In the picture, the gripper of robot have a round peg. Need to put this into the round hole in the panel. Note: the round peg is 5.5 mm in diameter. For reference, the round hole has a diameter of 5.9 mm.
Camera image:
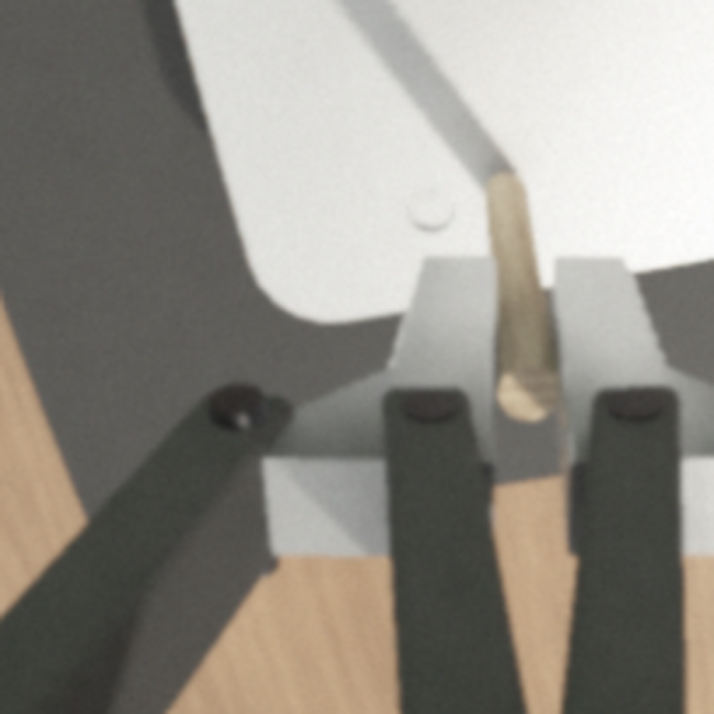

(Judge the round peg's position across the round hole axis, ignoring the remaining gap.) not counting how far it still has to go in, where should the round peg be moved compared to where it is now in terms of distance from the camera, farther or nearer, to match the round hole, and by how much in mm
farther, 3.7 mm

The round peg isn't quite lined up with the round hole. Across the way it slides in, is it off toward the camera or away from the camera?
toward

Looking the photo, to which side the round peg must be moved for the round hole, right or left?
Left

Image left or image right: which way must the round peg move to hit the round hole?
Image left

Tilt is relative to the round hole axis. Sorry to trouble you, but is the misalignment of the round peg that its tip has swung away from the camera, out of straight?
Yes
